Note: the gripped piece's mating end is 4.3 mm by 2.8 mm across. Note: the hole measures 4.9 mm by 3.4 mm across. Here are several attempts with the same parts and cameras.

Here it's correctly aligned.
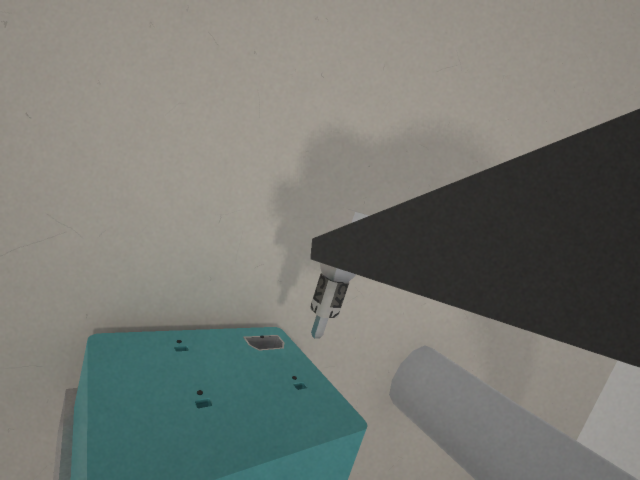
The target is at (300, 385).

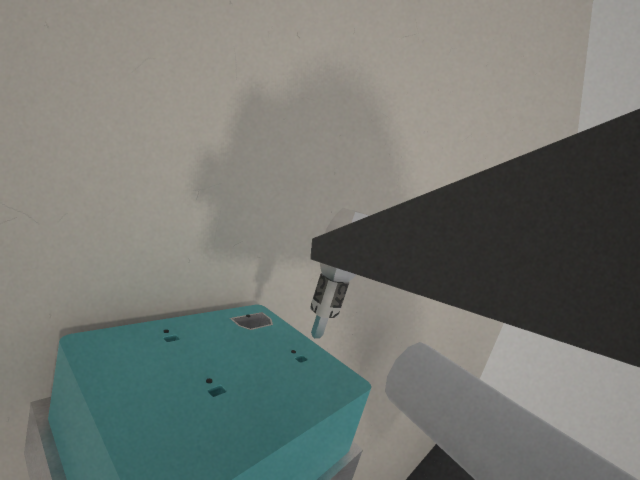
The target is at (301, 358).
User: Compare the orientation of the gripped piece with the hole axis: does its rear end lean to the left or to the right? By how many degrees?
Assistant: Right, 0.8°
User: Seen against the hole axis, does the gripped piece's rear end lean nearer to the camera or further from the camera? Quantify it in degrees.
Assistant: Further, 1.4°
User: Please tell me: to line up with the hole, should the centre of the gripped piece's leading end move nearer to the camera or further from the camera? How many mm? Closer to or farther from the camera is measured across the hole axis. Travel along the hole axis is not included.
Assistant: Further, 1.9 mm

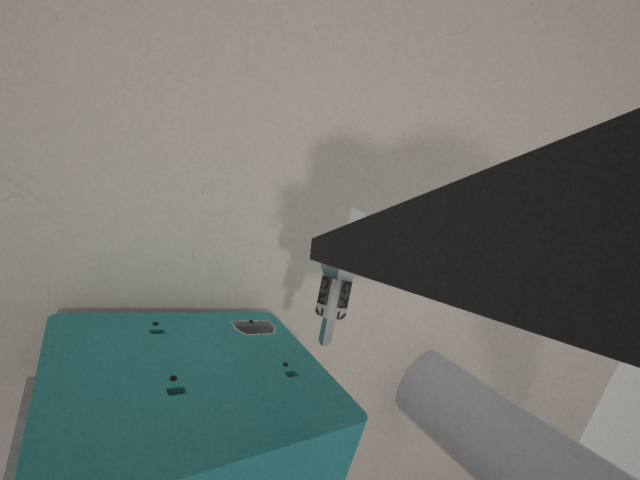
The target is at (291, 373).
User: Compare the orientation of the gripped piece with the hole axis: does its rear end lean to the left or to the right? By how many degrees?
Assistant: Left, 6.4°
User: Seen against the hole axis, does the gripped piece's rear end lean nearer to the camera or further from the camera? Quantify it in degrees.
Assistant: Further, 10.6°
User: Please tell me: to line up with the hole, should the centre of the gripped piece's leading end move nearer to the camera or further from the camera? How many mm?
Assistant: Nearer, 7.2 mm

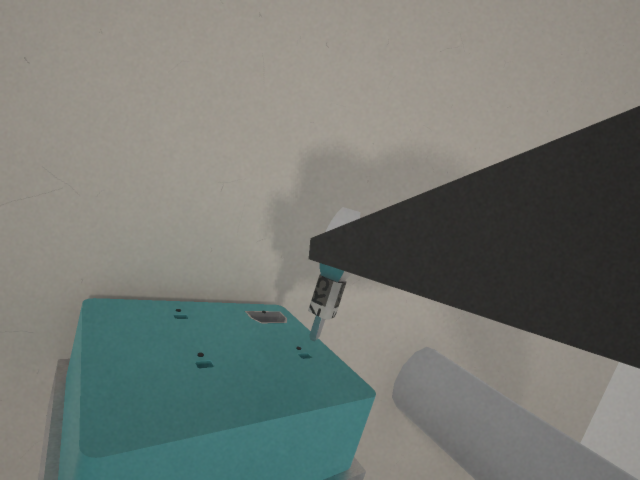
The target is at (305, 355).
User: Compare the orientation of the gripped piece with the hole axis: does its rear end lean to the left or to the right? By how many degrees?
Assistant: 0.0°
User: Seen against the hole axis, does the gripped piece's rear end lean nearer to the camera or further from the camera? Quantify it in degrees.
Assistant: Further, 2.2°
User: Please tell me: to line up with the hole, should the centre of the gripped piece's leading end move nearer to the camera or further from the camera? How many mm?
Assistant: Nearer, 0.3 mm

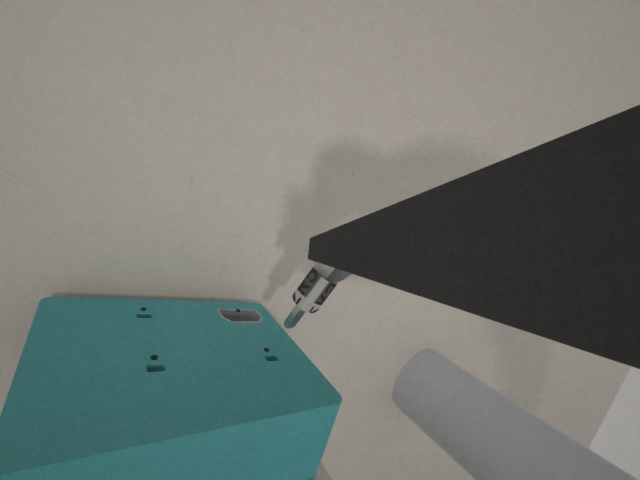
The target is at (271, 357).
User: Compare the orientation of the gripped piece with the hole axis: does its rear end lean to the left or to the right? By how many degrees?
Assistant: Right, 18.8°
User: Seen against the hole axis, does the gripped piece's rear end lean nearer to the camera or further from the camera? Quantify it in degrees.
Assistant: Further, 1.6°
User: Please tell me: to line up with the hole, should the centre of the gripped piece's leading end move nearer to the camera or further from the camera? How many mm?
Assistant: Nearer, 7.2 mm

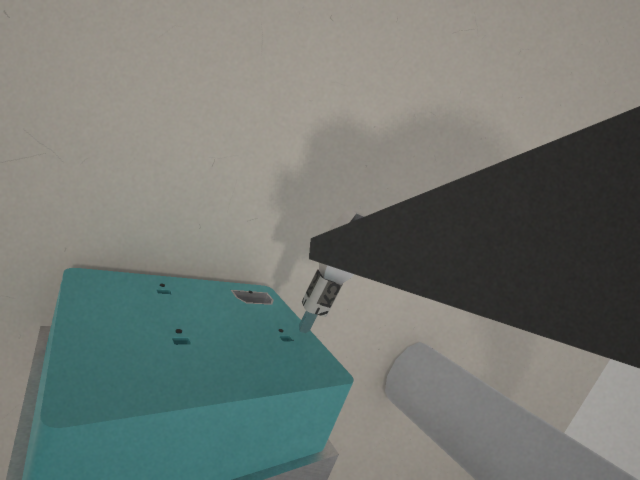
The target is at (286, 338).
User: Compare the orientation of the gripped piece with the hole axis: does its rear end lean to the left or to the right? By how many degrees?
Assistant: Right, 4.9°
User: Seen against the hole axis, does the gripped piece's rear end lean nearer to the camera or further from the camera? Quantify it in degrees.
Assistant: Nearer, 1.3°
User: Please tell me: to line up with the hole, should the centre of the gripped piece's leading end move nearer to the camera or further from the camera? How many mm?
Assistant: Nearer, 4.7 mm

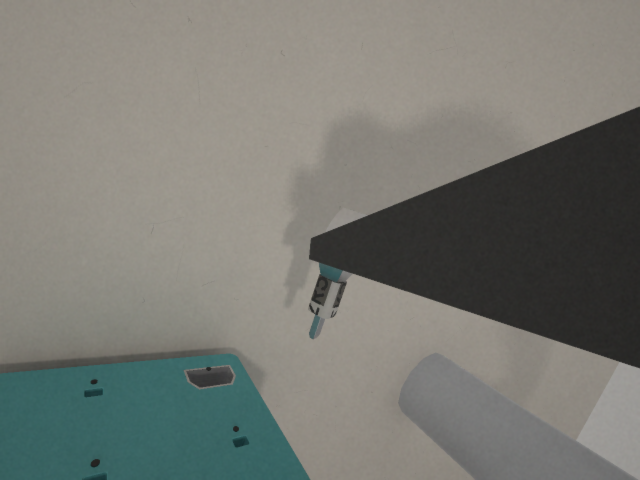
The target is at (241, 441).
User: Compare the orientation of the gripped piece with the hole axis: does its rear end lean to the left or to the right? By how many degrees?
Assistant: Right, 0.2°
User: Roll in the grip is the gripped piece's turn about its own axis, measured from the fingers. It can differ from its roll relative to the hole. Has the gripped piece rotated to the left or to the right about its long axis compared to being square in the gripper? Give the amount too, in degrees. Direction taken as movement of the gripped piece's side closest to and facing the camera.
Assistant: Right, 21.2°
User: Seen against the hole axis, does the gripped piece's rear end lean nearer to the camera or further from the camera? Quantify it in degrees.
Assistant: Further, 2.2°
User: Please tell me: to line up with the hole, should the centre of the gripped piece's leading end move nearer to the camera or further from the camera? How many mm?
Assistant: Nearer, 26.7 mm

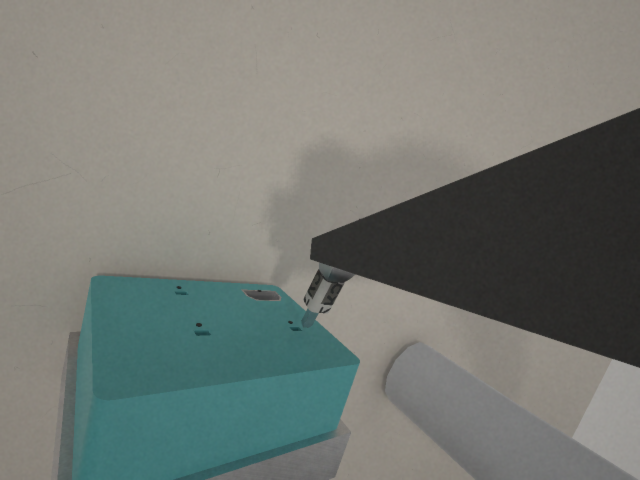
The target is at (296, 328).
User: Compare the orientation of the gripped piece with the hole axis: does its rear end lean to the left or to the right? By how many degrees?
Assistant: Right, 8.6°
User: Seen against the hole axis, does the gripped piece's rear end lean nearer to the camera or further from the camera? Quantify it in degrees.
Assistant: Nearer, 9.9°
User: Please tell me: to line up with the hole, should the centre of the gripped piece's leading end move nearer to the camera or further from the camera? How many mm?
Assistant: Further, 1.5 mm
